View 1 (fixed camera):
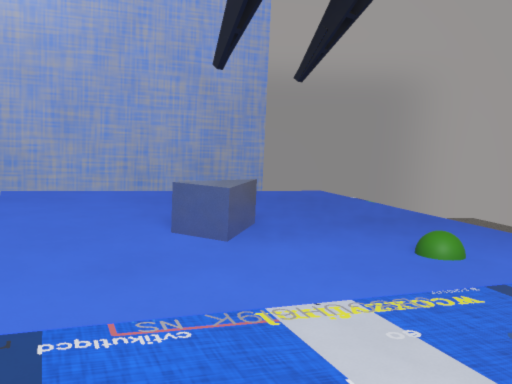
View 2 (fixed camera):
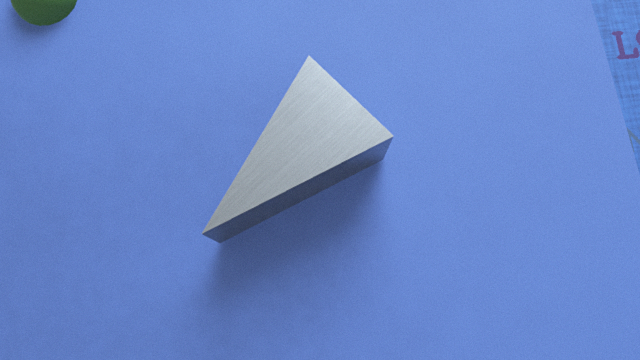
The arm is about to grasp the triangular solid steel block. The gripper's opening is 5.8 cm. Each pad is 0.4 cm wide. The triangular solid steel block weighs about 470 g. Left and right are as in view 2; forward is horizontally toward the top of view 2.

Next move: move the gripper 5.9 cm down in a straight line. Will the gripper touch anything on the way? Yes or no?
No
